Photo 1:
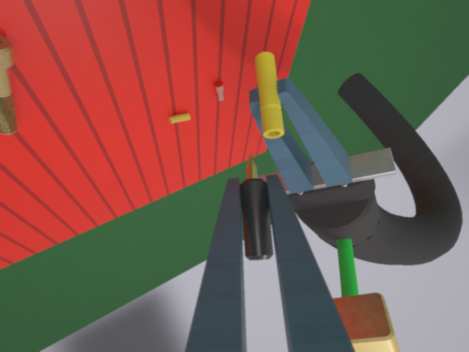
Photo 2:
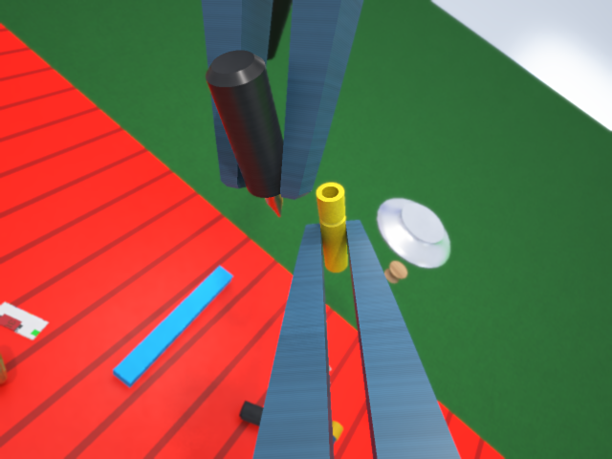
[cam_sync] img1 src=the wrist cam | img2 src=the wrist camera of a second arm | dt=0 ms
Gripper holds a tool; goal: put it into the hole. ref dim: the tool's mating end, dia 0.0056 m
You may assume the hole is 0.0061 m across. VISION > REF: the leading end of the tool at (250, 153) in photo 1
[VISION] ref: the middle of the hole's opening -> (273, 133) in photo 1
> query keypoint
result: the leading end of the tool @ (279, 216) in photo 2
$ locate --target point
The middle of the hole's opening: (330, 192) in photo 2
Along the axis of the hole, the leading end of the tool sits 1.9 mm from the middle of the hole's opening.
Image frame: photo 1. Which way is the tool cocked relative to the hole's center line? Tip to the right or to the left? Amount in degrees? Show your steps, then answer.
Tip at (250, 153)
50 mm back along its center line: (258, 251)
If it were straight, that would be at (259, 250)
The difference has a component of 1.2 px to the left
At about 2.07 px/mm, that's 1.2 / 2.07 = 0.6 mm
Its back end leans asin(0.6 / 50) = 1° that way, so its tip points to the right
Answer: 1° right
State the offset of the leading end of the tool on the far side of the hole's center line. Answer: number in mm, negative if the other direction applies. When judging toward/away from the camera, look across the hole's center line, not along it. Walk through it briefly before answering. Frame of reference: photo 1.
Photo 1: tip at (250, 153), hole at (273, 133)
Photo 2: tip at (279, 216), hole at (330, 192)
Let g be the gap along the axis, d the offset away from photo 1's camera, and s the offset to the right in photo 1
s ≈ -12.4 mm
In photo 1 it looks 8.6 mm out along the axis: 0.91 g + 0.42 d + 0.02 s = 8.6
In photo 2 it looks -6.4 mm out along the axis: 0.73 g - 0.64 d - 0.23 s = -6.4
Solving: g = 2.0 mm, d = 16.7 mm
Answer: +16.7
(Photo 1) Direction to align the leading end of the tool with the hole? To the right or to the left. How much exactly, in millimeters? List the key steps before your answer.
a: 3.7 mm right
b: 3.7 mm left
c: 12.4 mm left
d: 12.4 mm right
Tip at (250, 153), hole at (273, 133)
Gap along the axis ≈ 1.9 mm
Pushed straight in, it lands at (250, 150)
Its miss has a component of 24.9 px to the left
Scale that way ≈ 2.0 px/mm
Offset = 24.9 / 2.0 = 12.4 mm
Answer: d
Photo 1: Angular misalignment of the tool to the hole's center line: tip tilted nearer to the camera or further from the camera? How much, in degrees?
4° nearer
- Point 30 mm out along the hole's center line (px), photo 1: (281, 195)
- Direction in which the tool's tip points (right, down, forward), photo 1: [-0.07, -0.97, 0.24]
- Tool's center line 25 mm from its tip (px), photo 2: (262, 159)
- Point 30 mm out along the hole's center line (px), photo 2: (323, 118)
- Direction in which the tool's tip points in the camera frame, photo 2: [0.13, 0.61, 0.78]
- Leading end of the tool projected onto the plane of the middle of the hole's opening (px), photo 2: (280, 220)
